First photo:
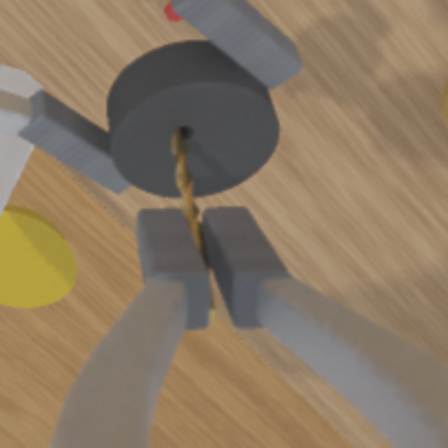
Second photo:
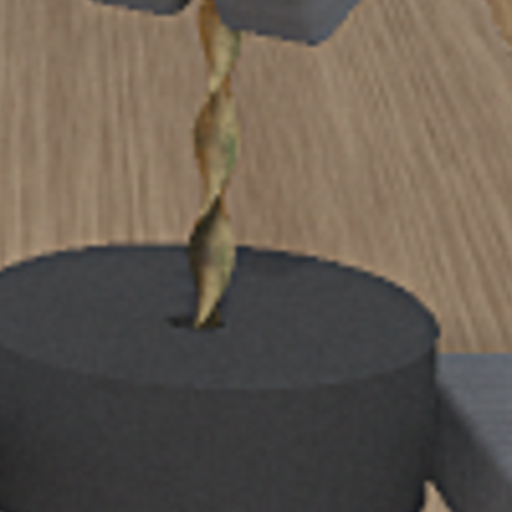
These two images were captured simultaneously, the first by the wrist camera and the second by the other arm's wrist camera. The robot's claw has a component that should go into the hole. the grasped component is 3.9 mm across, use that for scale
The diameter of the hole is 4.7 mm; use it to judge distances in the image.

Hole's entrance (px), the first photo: (183, 133)
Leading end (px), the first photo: (177, 133)
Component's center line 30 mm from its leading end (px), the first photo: (193, 230)
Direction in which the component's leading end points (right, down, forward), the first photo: [-0.02, -0.68, 0.73]
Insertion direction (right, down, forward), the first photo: [-0.06, -0.71, 0.70]
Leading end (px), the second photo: (207, 323)
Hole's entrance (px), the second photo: (195, 320)
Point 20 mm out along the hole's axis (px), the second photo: (205, 91)
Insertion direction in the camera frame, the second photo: [-0.01, 0.98, 0.22]
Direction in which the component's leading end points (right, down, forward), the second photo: [-0.01, 0.96, 0.27]
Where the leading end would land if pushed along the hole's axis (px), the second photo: (207, 325)
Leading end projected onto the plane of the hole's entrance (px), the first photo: (177, 132)
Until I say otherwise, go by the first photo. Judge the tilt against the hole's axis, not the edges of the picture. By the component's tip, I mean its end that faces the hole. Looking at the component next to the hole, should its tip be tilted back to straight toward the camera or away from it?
Its tip should be tilted back toward the camera.
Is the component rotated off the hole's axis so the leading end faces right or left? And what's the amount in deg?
Right, 1.5 degrees
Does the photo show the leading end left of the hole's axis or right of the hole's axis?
Left
